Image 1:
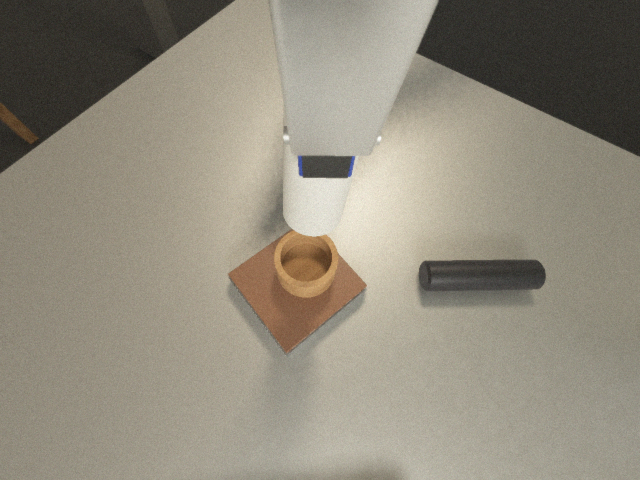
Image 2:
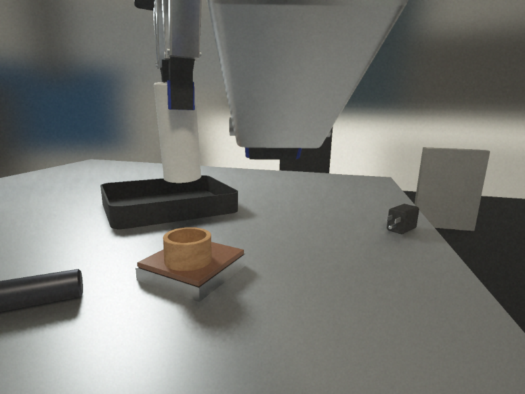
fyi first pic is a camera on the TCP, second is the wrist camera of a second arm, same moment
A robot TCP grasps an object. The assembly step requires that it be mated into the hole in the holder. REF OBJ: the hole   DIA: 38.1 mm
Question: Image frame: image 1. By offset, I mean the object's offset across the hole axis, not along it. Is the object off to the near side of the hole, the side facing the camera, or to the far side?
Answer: far

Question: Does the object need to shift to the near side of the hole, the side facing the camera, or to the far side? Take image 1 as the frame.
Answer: near

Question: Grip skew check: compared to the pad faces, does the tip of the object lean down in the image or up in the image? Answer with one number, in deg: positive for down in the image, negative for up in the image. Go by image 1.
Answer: 7
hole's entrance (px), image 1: (306, 256)
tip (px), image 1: (312, 210)
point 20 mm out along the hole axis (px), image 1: (306, 246)
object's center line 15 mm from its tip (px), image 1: (314, 194)
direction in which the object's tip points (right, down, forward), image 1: [-0.09, 0.49, 0.87]
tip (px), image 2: (182, 176)
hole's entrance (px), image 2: (187, 235)
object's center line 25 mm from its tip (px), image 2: (180, 150)
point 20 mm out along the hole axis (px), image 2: (186, 216)
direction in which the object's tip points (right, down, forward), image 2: [-0.01, 0.93, 0.36]
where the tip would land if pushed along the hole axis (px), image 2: (185, 237)
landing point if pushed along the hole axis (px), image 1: (310, 250)

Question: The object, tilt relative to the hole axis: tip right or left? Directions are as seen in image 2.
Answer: right

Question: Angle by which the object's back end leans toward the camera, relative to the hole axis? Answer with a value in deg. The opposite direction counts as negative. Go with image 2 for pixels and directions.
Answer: 6
